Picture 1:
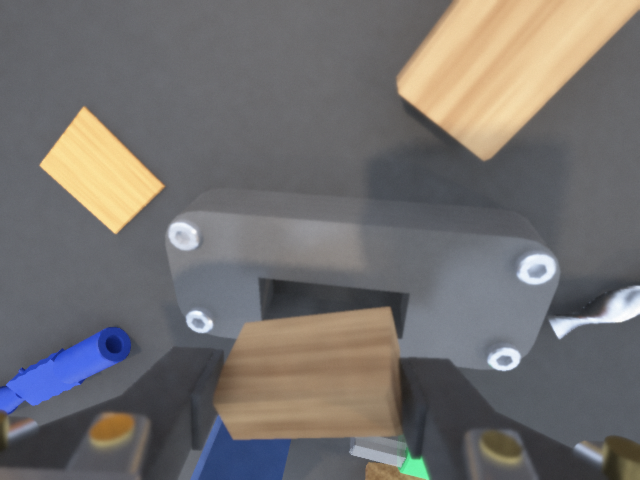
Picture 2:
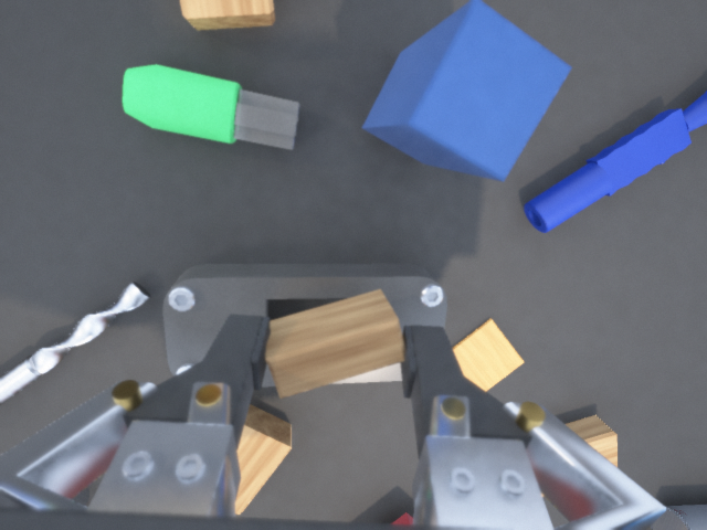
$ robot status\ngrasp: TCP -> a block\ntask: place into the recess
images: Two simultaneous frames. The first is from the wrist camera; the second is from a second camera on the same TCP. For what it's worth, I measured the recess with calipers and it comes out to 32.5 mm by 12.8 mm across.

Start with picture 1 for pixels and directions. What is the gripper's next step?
Turn the block 16 degrees clockwise, as seen from its tail end. Move the block 1 mm to the right and 2 mm nearer to the camera. Then push it straight in.
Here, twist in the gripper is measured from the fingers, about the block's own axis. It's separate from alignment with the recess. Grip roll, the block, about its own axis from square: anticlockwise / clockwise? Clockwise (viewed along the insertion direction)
anticlockwise
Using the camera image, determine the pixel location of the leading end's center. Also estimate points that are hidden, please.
[321, 332]
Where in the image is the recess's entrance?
[331, 308]
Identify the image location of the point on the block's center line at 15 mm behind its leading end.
[308, 391]
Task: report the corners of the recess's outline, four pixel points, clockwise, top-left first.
[258, 277], [410, 293], [402, 339], [261, 322]
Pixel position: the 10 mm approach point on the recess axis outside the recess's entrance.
[324, 341]
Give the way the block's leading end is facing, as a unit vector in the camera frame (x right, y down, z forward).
[0.16, -0.48, 0.87]
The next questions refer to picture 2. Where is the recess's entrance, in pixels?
[323, 319]
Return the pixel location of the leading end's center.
[330, 321]
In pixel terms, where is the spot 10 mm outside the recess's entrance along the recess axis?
[326, 335]
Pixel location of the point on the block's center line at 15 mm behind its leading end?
[336, 349]
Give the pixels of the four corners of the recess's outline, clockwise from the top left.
[265, 299], [380, 297], [378, 337], [266, 341]
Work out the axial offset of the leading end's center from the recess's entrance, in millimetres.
6 mm
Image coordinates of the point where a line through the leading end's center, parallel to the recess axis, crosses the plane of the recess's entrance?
[328, 313]
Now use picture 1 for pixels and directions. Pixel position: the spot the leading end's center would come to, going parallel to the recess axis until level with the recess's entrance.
[325, 314]
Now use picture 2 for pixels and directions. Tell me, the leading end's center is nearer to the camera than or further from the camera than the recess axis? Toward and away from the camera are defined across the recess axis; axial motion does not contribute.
nearer
